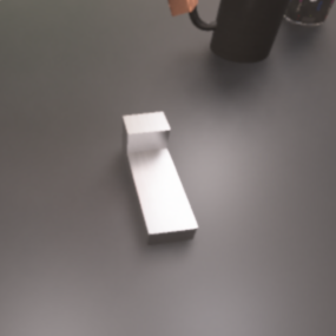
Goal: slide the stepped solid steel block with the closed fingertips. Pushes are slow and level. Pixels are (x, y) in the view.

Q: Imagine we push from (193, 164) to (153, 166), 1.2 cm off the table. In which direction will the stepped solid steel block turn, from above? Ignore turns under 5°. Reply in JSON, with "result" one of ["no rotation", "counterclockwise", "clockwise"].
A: {"result": "counterclockwise"}
